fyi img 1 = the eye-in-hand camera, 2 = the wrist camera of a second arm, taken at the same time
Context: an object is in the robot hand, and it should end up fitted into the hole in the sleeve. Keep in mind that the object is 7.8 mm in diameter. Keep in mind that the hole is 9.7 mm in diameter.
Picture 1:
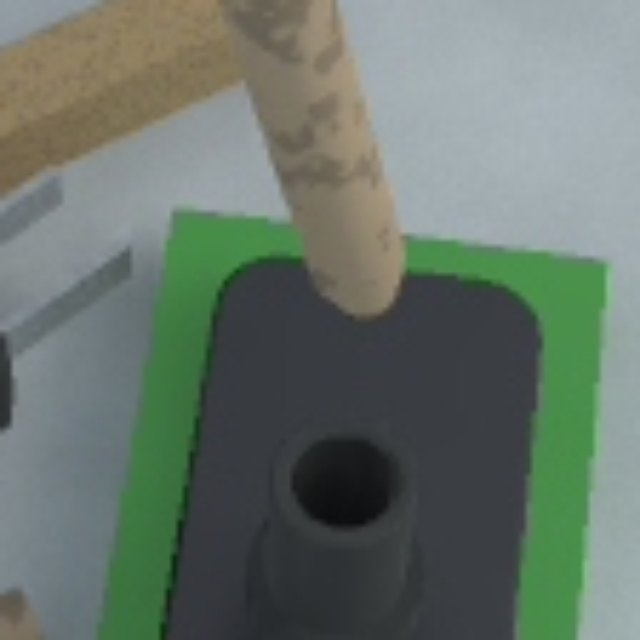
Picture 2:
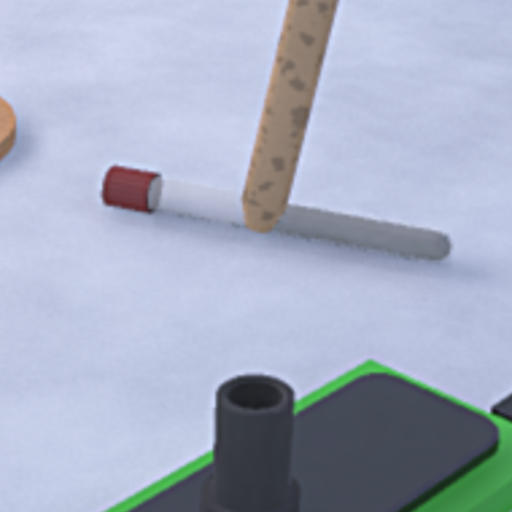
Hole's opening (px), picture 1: (343, 478)
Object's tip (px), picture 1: (366, 292)
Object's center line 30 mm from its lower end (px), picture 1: (301, 79)
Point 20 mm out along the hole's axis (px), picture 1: (352, 374)
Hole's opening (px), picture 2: (255, 393)
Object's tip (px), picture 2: (258, 224)
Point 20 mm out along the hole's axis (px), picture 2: (260, 292)
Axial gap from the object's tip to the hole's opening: 33.0 mm
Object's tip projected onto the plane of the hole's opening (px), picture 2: (251, 393)
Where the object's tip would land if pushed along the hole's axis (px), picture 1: (350, 474)
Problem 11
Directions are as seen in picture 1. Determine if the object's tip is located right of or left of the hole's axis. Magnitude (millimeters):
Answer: Right, 0.6 mm
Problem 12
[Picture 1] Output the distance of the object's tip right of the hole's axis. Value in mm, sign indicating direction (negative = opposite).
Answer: +0.6
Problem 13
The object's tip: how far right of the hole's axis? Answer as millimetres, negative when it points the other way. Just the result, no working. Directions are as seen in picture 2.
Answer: -0.8
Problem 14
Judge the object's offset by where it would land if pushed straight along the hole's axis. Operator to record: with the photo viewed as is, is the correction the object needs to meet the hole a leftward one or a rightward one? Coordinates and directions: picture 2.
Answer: Rightward
